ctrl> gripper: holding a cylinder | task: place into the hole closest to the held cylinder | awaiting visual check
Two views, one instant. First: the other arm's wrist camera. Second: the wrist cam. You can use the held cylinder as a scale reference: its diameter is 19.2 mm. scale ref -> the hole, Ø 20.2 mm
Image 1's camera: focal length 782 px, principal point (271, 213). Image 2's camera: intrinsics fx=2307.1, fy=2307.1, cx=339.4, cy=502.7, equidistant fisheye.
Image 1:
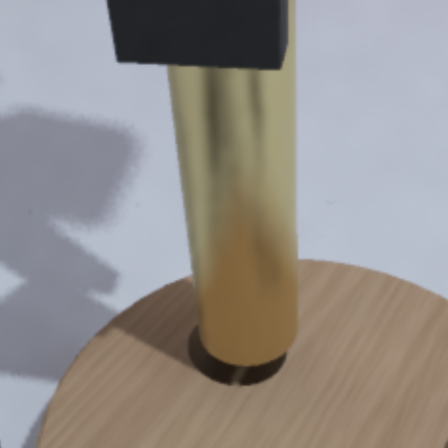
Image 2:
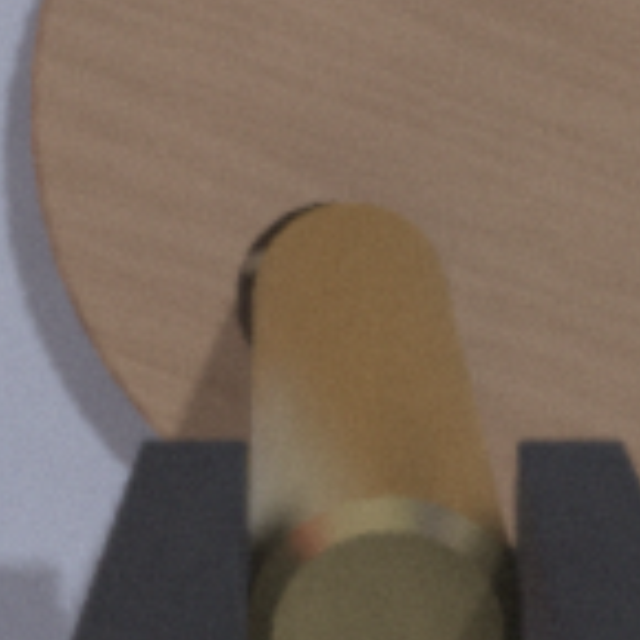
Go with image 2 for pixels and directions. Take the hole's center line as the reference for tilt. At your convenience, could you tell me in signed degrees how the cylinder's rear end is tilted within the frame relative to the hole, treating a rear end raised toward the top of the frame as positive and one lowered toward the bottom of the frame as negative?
-6°

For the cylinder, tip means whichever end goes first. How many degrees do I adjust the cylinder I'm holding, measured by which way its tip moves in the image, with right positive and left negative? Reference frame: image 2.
2°

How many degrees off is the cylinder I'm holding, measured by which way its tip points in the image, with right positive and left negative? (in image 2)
-2°

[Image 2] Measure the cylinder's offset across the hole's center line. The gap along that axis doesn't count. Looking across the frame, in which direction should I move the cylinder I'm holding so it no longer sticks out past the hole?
To the left.

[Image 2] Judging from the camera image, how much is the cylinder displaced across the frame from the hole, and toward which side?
2 mm toward the right

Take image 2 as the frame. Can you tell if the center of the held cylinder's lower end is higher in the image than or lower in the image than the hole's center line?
Higher
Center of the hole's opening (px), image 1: (237, 346)
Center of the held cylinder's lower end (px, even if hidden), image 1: (248, 332)
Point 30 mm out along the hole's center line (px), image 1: (248, 233)
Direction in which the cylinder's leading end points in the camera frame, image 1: [0.02, 0.77, 0.64]
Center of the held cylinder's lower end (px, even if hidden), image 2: (350, 290)
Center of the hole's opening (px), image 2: (333, 298)
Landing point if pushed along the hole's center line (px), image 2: (349, 278)
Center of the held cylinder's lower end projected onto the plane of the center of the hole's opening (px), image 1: (246, 354)

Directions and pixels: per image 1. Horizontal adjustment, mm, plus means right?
-2 mm

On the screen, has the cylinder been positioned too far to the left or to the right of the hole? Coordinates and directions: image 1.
It has been positioned too far to the right.
